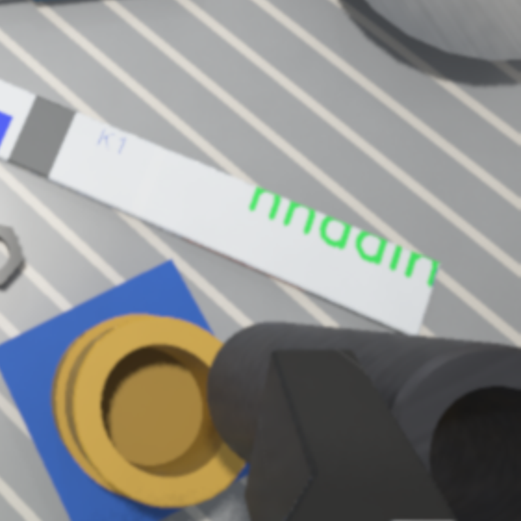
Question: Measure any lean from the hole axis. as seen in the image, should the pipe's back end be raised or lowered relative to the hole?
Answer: it should be raised.
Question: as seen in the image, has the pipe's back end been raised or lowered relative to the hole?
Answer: it's been lowered.
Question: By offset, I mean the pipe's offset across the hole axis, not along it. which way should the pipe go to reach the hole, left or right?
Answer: left
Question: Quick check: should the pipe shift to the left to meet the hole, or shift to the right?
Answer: It should shift to the left.
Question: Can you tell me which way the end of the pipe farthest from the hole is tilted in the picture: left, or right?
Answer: Right
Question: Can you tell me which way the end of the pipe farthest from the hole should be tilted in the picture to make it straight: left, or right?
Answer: Left
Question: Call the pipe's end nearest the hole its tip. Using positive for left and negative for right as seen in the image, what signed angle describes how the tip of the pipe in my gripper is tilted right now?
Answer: 4°
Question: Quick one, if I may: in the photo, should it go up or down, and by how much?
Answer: Down, 4 mm
